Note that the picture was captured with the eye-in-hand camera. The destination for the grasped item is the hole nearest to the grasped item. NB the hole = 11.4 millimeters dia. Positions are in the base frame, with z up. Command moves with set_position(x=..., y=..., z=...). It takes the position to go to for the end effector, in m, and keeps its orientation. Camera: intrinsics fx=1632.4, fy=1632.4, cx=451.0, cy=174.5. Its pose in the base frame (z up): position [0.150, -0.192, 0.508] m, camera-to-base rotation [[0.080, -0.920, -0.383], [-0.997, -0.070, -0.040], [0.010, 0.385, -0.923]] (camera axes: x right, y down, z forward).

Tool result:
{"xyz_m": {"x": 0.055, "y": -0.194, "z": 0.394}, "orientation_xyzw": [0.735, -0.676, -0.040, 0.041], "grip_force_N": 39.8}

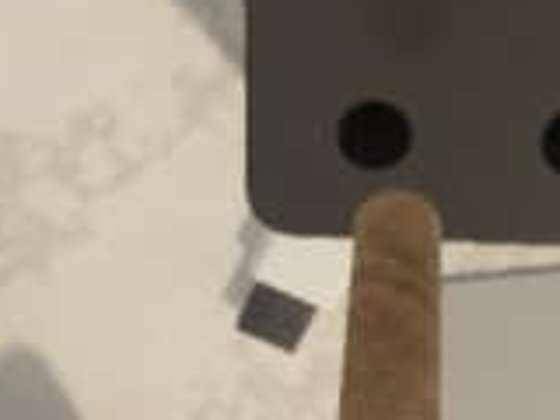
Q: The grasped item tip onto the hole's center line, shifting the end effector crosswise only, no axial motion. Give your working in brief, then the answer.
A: Now at {"x": 0.055, "y": -0.194, "z": 0.394}
Move by {"x": -0.004, "y": 0.004, "z": 0.000}
x: 0.055 - 0.004 = 0.051
y: -0.194 + 0.004 = -0.190
z: 0.394 + 0.000 = 0.394
Answer: set_position(x=0.051, y=-0.190, z=0.394)

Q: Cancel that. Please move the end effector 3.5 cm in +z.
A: set_position(x=0.055, y=-0.194, z=0.429)
